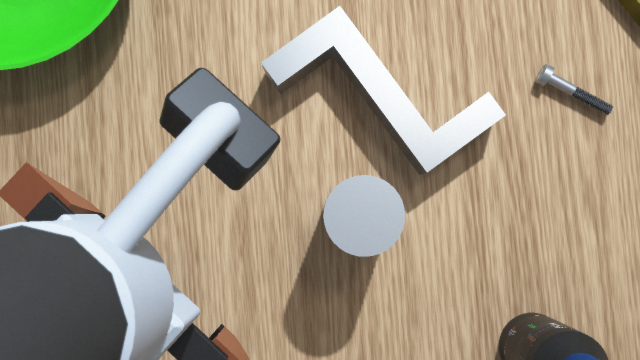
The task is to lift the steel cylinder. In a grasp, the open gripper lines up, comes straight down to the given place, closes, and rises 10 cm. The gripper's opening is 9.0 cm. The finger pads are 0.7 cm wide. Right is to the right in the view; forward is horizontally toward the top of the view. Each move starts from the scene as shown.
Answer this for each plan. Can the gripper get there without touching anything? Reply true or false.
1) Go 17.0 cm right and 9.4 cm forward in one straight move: true
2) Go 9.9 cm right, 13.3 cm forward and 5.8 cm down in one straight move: false
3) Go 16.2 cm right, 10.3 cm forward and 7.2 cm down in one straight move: false
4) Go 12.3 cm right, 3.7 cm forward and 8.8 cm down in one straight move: false
